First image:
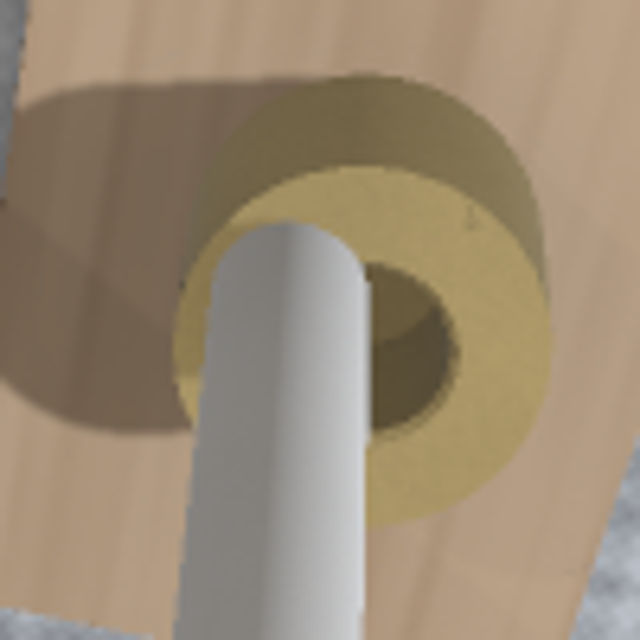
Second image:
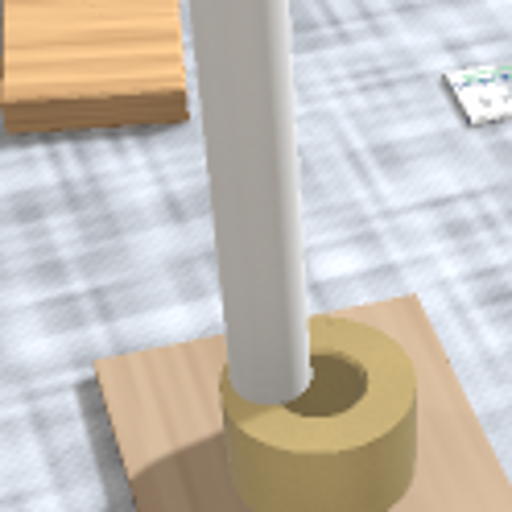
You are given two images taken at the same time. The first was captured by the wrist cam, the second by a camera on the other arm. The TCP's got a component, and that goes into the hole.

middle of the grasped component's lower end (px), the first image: (290, 300)
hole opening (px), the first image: (362, 356)
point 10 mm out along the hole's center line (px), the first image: (361, 422)
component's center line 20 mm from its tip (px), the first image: (281, 435)
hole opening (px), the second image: (318, 382)
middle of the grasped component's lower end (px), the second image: (270, 376)
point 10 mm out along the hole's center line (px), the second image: (315, 329)
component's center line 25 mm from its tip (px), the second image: (258, 236)
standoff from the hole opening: 0 mm
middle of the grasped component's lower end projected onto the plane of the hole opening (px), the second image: (270, 377)
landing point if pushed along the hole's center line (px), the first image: (290, 299)
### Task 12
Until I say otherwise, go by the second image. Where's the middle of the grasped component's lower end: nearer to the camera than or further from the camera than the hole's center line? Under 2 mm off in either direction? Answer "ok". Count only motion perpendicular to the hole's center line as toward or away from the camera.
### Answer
ok
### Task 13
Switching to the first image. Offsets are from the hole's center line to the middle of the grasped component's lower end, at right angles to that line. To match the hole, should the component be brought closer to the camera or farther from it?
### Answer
Farther
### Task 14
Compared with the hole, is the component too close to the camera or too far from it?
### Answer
Too close
